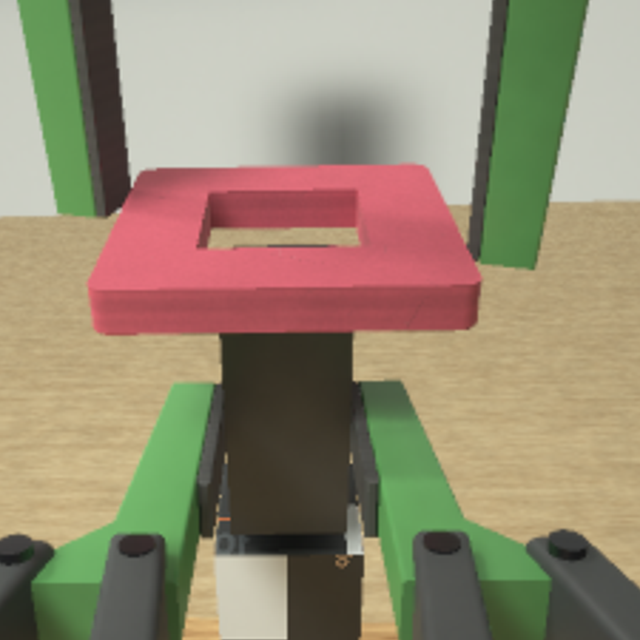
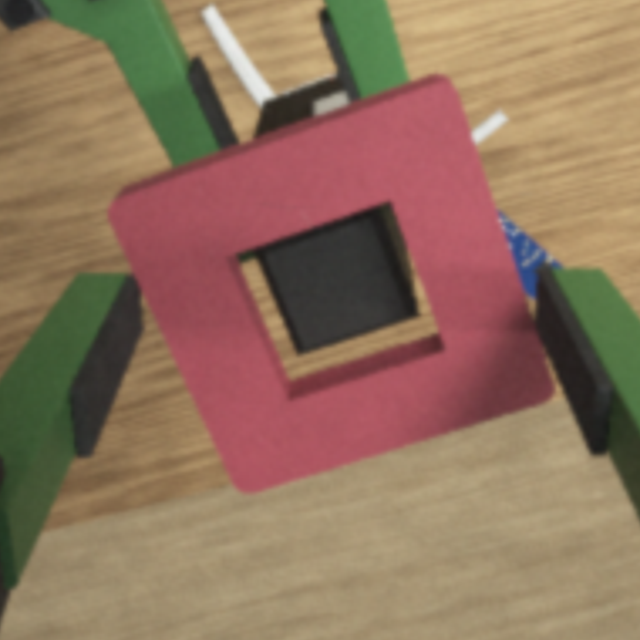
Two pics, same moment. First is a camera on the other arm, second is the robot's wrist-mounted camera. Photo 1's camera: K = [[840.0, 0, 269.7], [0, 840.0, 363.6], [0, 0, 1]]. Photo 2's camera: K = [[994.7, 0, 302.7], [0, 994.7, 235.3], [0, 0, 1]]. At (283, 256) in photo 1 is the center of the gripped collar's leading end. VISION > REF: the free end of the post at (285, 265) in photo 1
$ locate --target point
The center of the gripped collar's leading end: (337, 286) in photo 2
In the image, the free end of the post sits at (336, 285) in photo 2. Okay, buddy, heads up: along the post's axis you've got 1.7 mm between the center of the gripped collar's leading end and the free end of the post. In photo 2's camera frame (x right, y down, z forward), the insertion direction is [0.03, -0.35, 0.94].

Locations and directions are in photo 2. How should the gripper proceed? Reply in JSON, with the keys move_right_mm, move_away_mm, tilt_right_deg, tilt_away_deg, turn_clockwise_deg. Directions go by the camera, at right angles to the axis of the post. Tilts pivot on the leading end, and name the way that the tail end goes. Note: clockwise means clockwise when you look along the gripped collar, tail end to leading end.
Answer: {"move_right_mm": -0.1, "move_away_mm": 0.5, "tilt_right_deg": 0, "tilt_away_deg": 0, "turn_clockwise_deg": 0}
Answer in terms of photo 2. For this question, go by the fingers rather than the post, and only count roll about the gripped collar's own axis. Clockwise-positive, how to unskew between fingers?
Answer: +19.5°
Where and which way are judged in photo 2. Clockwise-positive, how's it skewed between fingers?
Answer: -19.5°
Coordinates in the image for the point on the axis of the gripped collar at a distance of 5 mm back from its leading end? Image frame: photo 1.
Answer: (283, 229)
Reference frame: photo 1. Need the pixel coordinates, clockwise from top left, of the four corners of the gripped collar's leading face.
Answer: (144, 204), (423, 199), (480, 331), (90, 336)
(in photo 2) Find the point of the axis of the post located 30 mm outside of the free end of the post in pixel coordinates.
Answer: (337, 370)
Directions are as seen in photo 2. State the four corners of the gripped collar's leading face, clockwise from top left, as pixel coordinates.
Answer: (111, 190), (447, 67), (550, 377), (242, 473)
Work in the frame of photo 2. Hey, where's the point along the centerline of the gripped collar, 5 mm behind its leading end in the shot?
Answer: (337, 298)
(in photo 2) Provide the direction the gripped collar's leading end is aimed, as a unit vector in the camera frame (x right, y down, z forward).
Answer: [0.03, -0.35, 0.94]
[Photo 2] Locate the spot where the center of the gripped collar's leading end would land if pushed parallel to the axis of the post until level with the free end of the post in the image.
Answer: (337, 282)
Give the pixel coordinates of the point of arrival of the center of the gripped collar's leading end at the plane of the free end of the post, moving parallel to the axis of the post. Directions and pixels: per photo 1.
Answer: (283, 266)
